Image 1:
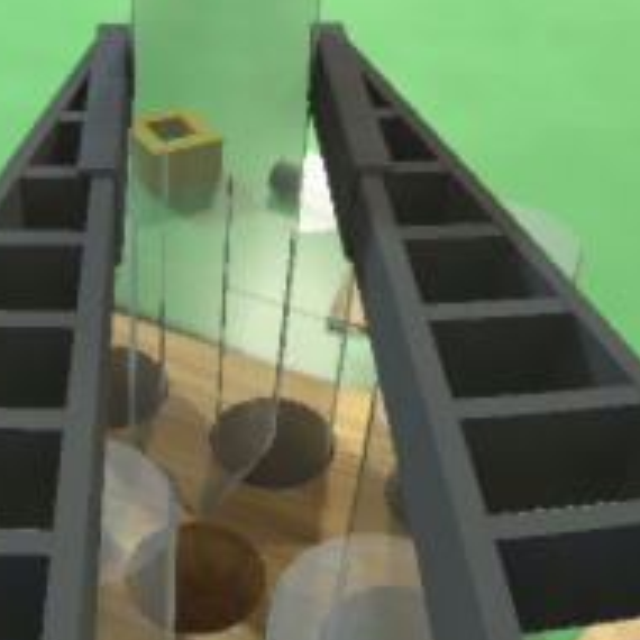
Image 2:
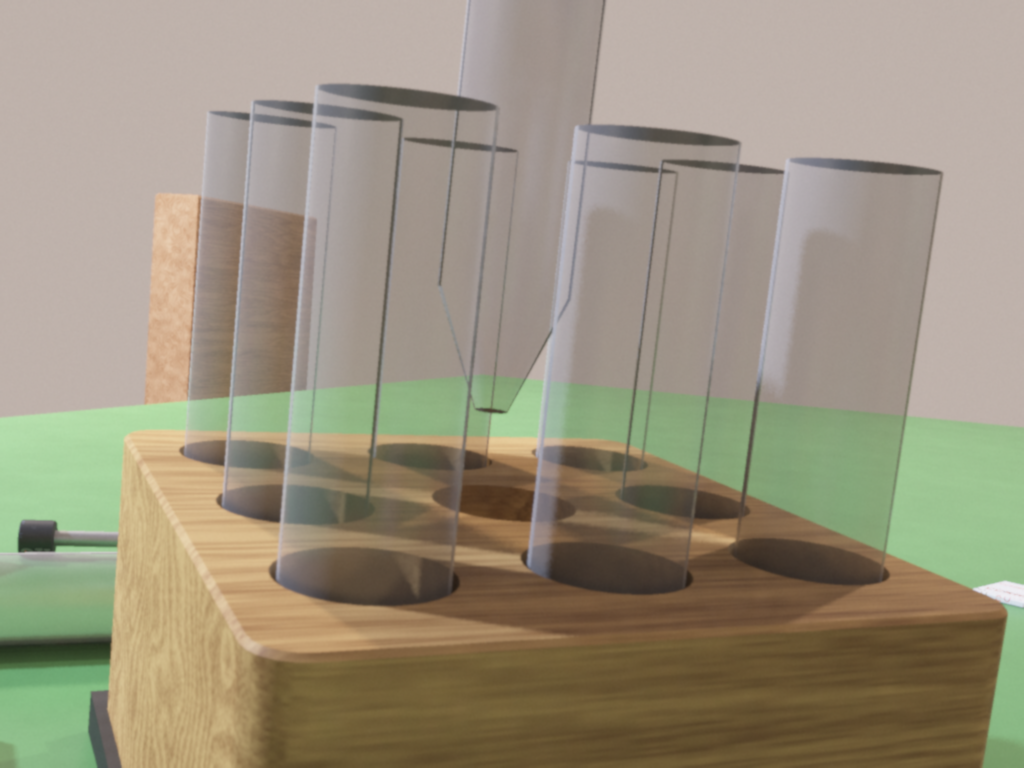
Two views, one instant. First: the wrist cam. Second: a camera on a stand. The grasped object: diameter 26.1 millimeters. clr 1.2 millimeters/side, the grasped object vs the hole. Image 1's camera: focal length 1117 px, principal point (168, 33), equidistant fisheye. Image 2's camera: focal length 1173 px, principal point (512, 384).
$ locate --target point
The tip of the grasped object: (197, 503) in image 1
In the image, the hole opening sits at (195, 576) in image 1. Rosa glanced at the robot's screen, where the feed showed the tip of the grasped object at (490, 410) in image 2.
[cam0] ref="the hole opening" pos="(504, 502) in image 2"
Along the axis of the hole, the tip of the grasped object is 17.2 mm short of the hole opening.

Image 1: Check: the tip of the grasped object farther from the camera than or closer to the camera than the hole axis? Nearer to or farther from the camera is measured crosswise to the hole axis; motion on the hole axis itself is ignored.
Farther

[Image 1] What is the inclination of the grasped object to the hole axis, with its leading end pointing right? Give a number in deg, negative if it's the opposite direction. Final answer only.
-1
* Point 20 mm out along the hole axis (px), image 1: (198, 517)
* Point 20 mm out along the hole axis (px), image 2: (514, 402)
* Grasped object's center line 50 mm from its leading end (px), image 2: (519, 154)
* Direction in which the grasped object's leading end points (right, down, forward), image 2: [-0.11, 0.99, 0.12]
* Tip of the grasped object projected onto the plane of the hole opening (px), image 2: (482, 495)
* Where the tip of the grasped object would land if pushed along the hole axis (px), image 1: (195, 554)
